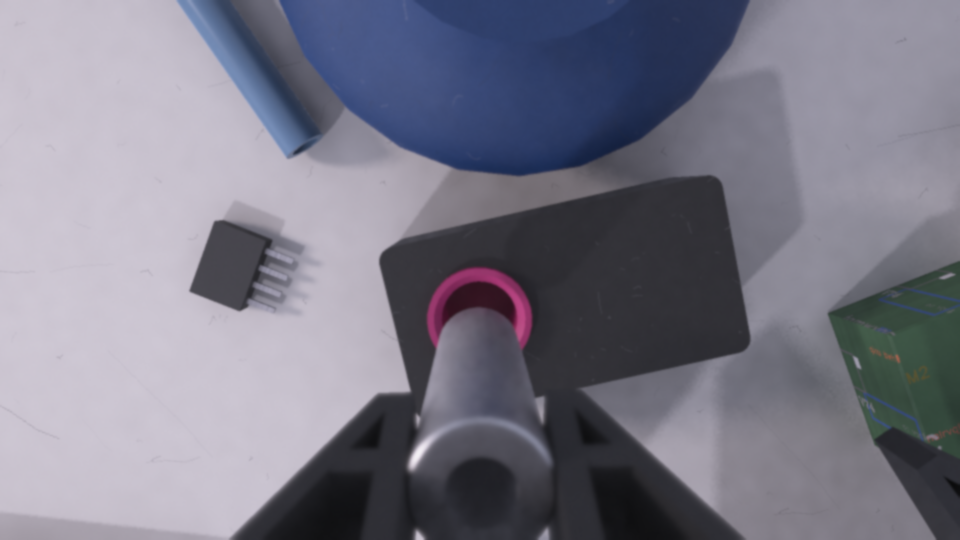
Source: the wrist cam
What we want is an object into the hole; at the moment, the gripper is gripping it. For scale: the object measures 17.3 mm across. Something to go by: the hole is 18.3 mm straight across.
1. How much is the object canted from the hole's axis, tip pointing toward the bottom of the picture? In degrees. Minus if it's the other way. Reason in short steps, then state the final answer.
Tip at (478, 347)
50 mm back along its center line: (480, 429)
If it were straight, that would be at (478, 428)
The difference has a component of 0.4 px toward the bottom of the picture
At about 6.81 px/mm, that's 0.4 / 6.81 = 0.1 mm
Its back end leans asin(0.1 / 50) = 0° that way
Answer: 0
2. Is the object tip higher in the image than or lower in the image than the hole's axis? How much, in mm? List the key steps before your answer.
Tip at (478, 347), hole at (479, 320)
Gap along the axis ≈ 17.2 mm
Pushed straight in, it lands at (478, 330)
Its miss has a component of 10.5 px toward the bottom of the picture
Scale that way ≈ 4.12 px/mm
Offset = 10.5 / 4.12 = 2.5 mm
Answer: Lower, 2.5 mm
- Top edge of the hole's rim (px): (479, 282)
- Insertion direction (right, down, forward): [0.00, -0.12, 0.99]
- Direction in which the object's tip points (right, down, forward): [-0.01, -0.12, 0.99]
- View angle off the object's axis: 13 degrees
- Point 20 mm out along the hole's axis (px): (479, 338)
